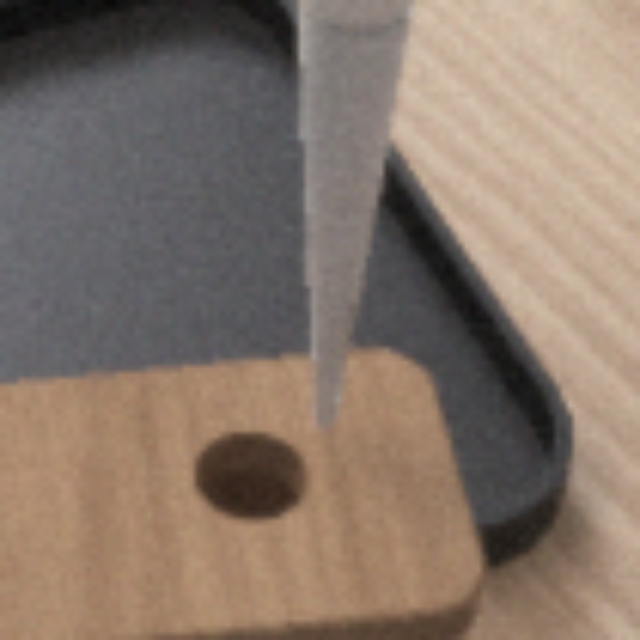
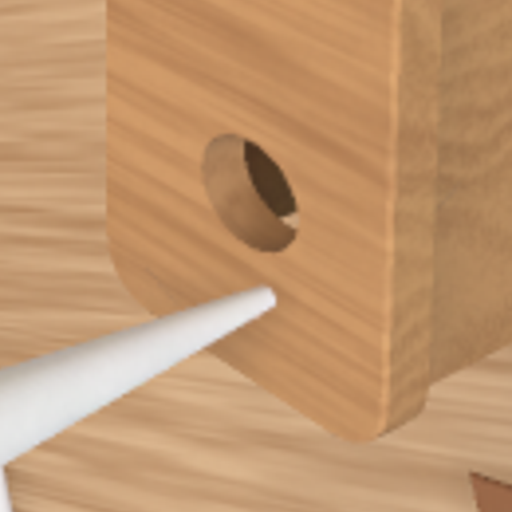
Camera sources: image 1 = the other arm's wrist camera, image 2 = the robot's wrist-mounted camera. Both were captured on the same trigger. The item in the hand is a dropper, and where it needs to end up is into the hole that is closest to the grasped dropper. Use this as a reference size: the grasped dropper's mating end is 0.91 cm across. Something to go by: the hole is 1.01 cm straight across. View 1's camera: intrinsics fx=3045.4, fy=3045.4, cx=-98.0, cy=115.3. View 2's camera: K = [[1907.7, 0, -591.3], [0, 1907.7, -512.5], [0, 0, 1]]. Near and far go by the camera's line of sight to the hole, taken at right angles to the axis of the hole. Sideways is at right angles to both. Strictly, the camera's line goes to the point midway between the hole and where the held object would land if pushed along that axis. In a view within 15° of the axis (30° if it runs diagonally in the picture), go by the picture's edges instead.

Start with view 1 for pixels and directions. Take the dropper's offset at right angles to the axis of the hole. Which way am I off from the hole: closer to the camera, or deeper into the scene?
Deeper into the scene.

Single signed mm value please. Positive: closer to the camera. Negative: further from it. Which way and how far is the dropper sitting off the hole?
-5

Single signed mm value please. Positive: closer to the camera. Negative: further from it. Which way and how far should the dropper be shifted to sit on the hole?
5

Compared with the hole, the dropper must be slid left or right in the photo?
Left
